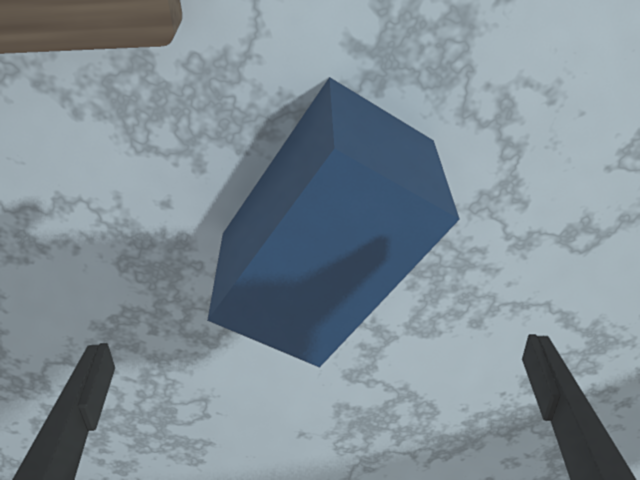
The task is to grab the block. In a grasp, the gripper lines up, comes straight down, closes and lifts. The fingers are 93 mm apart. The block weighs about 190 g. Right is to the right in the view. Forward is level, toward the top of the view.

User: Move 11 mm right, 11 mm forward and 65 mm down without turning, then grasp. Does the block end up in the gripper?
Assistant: No.
